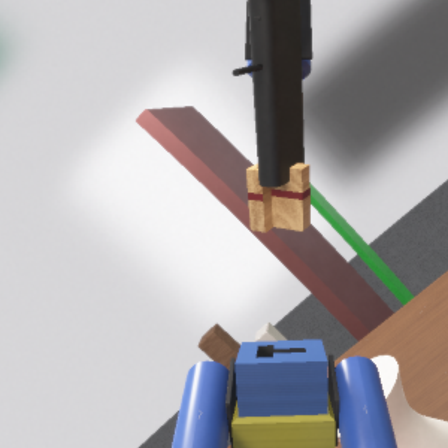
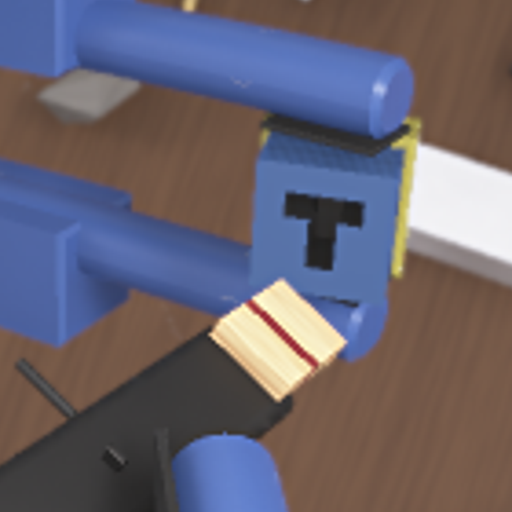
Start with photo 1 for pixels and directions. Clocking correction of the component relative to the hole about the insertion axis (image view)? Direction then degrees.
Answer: CCW 28 deg
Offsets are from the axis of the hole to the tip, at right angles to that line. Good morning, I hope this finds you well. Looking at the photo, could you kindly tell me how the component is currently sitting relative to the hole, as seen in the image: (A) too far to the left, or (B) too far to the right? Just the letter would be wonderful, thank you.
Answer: B
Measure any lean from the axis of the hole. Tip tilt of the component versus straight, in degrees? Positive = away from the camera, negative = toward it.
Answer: +21°
